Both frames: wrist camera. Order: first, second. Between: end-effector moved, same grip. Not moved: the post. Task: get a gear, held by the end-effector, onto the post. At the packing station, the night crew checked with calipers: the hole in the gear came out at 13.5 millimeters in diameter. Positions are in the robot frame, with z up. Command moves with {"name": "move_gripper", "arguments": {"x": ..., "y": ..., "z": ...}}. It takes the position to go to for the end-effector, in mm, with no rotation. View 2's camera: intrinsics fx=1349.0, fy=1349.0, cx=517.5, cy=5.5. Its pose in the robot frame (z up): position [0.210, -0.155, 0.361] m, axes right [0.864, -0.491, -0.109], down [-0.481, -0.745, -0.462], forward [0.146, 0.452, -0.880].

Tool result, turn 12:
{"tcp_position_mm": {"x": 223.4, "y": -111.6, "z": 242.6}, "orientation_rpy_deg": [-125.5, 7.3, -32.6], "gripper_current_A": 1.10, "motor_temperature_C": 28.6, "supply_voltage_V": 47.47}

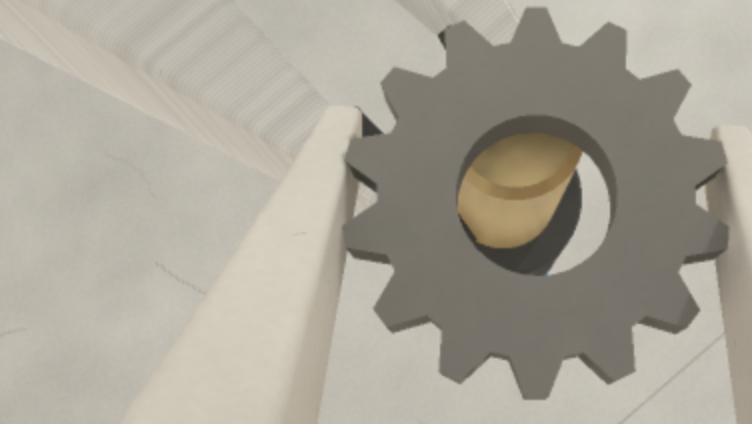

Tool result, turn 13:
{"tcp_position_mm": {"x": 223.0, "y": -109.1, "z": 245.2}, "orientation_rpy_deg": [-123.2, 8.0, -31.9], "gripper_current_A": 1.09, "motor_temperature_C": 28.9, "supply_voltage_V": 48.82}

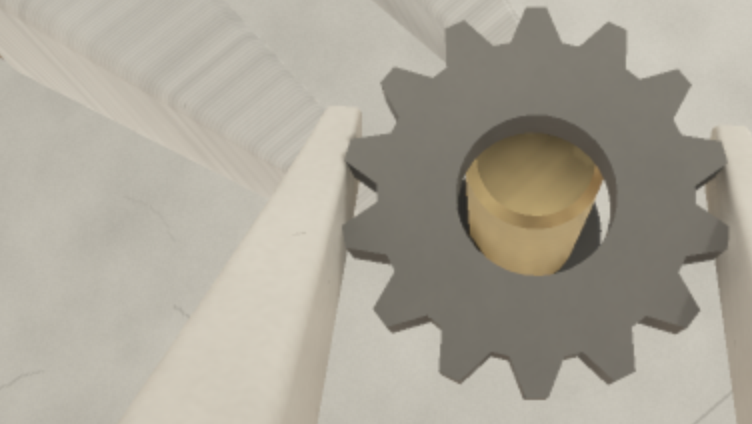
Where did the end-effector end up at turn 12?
{"x": 223.4, "y": -111.6, "z": 242.6}
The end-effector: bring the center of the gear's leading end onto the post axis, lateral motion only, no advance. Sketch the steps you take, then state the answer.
Now at {"x": 223.0, "y": -109.1, "z": 245.2}
Move by {"x": 3.1, "y": 4.4, "z": 0.9}
x: 223.0 + 3.1 = 226.1
y: -109.1 + 4.4 = -104.7
z: 245.2 + 0.9 = 246.1
Final answer: {"name": "move_gripper", "arguments": {"x": 226.1, "y": -104.7, "z": 246.1}}
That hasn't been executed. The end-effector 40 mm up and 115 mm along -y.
{"name": "move_gripper", "arguments": {"x": 223.0, "y": -224.1, "z": 285.2}}
